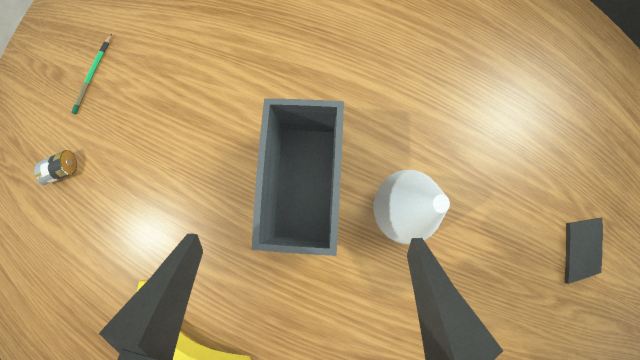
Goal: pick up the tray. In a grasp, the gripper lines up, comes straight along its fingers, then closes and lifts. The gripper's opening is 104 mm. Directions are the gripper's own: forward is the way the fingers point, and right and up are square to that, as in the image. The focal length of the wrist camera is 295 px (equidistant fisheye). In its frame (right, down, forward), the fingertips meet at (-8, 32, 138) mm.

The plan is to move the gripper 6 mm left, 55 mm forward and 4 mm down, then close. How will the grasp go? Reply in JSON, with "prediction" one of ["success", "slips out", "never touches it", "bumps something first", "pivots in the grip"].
{"prediction": "success"}

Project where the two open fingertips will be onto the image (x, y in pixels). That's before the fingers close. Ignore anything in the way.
(219, 186) and (379, 188)

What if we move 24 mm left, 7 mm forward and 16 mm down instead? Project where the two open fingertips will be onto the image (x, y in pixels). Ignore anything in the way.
(175, 250) and (357, 258)

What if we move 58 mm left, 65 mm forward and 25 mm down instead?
(168, 201) and (300, 205)
